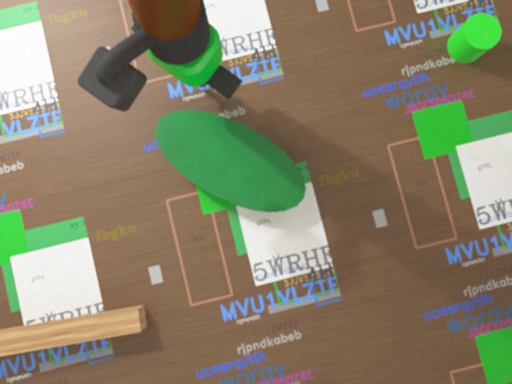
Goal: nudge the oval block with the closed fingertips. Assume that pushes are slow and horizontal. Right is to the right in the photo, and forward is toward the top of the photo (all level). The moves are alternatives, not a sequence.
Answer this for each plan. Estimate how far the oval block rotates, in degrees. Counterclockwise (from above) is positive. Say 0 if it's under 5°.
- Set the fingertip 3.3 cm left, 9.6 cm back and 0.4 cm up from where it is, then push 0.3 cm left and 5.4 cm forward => -13
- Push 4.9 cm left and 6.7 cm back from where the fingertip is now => 22
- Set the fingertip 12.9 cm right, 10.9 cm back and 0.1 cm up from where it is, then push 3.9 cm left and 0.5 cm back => -8
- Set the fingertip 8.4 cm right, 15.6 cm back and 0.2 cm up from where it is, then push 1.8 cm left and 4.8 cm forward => 13
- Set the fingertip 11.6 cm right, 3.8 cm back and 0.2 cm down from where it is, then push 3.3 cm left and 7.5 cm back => -22
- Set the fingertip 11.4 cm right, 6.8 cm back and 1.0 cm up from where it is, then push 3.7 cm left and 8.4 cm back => -31
